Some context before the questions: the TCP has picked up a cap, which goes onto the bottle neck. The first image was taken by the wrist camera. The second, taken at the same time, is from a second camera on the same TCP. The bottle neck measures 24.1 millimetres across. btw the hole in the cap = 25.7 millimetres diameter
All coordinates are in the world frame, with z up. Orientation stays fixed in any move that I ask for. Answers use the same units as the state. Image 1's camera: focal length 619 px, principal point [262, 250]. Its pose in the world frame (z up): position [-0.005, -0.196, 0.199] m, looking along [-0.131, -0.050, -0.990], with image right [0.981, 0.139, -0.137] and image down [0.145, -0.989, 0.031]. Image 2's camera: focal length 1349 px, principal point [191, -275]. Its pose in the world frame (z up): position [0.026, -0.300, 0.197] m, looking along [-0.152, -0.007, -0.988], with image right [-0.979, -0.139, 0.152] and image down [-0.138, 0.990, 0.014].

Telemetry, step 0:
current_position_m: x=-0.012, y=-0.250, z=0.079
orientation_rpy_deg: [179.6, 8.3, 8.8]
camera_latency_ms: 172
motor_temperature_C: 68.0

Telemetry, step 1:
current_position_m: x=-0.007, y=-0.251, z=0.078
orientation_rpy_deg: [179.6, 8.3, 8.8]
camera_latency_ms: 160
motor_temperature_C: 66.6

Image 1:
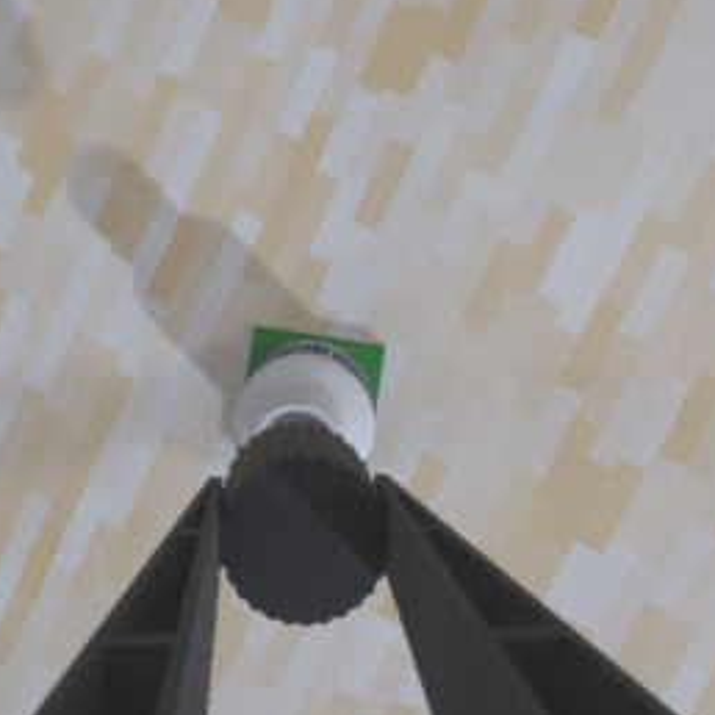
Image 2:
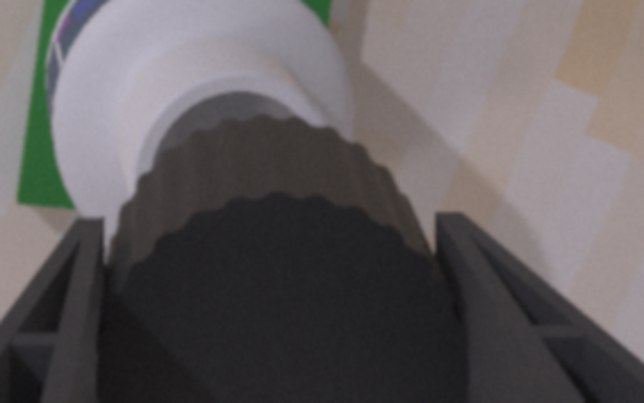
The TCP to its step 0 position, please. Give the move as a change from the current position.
x=-0.005, y=0.001, z=0.001
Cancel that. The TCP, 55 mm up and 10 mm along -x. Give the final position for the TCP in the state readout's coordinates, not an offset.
x=-0.017, y=-0.251, z=0.133
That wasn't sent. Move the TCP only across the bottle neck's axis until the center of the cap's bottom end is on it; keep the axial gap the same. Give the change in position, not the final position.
x=-0.002, y=0.000, z=0.000
